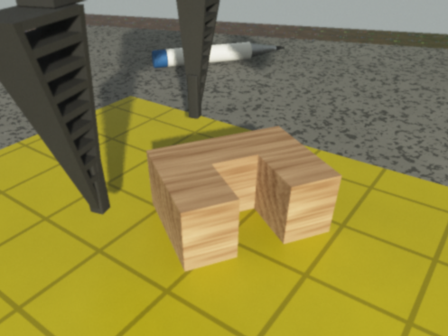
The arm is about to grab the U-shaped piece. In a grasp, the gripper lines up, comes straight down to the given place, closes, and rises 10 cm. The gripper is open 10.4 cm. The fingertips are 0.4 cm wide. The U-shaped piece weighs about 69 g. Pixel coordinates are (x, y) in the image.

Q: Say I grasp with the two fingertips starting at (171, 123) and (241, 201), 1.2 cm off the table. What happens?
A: It's held firmly, and lifts cleanly.
